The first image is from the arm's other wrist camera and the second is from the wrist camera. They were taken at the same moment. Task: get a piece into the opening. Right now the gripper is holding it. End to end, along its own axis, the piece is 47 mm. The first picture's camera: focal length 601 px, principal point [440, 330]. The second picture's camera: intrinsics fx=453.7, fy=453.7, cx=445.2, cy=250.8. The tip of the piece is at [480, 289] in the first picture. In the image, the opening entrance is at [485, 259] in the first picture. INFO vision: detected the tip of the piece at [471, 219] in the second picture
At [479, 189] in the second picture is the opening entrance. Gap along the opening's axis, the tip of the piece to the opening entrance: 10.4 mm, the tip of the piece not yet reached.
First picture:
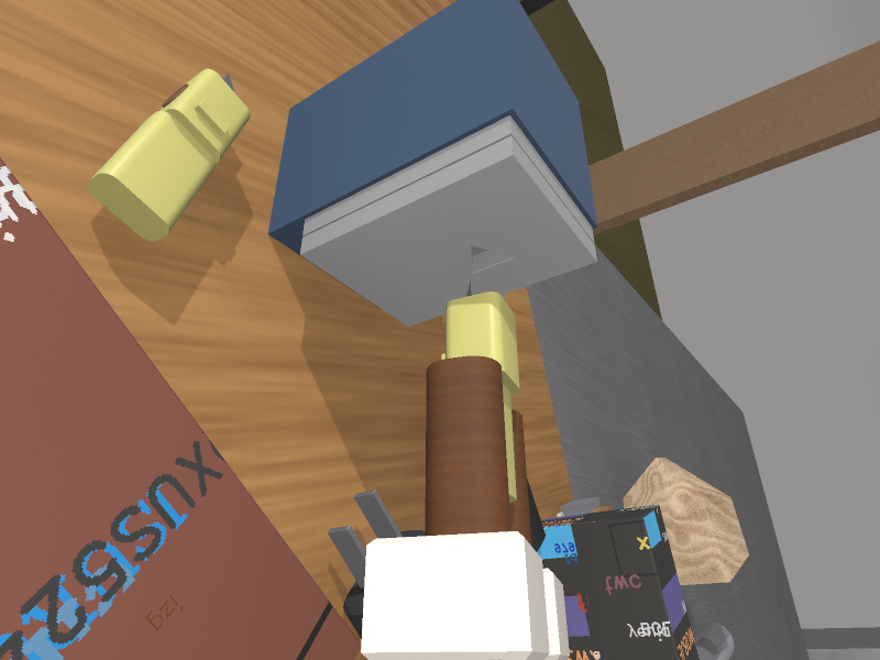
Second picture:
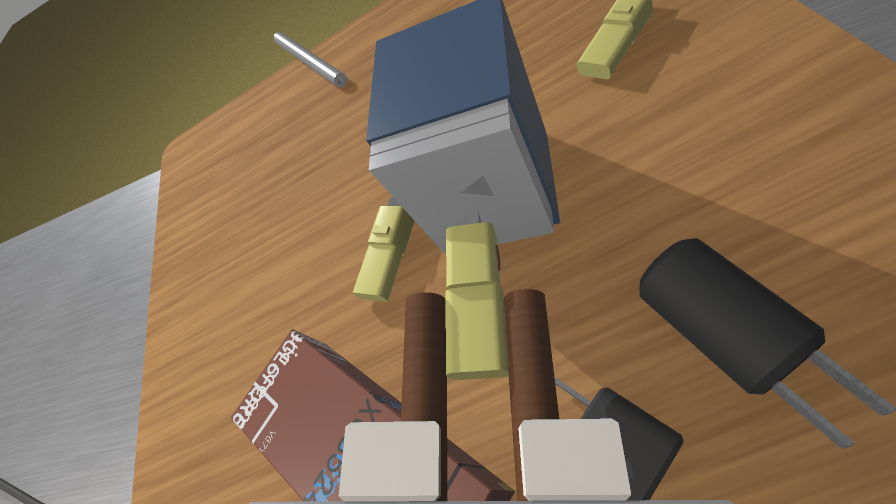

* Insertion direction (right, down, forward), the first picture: [0.00, -0.88, 0.48]
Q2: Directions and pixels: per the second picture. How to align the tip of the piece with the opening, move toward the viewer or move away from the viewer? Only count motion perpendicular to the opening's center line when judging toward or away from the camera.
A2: Toward
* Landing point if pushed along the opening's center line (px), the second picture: [470, 191]
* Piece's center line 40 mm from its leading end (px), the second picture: [476, 346]
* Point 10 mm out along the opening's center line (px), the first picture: [487, 293]
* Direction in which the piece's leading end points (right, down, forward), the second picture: [-0.01, -0.88, 0.48]
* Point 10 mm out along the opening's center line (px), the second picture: [480, 215]
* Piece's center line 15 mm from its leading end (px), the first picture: [482, 347]
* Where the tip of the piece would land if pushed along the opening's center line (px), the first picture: [478, 253]
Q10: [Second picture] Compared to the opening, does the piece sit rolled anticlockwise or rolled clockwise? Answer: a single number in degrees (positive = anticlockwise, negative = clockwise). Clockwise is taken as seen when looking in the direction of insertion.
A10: -9.8
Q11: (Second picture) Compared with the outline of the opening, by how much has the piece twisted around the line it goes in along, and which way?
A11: Clockwise, 9.8°.
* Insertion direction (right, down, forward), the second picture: [-0.01, -0.88, 0.48]
